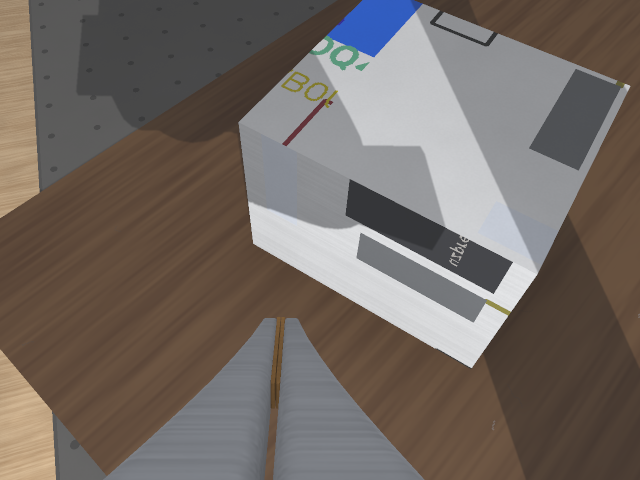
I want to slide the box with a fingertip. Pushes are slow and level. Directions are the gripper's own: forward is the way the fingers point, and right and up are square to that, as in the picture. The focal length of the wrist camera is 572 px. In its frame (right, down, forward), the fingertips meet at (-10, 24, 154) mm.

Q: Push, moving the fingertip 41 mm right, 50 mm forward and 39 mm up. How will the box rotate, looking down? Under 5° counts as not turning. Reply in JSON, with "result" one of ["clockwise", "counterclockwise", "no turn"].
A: {"result": "no turn"}

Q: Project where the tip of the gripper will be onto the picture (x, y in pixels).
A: (411, 152)

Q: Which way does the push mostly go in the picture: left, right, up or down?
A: up

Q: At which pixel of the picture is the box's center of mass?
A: (422, 172)
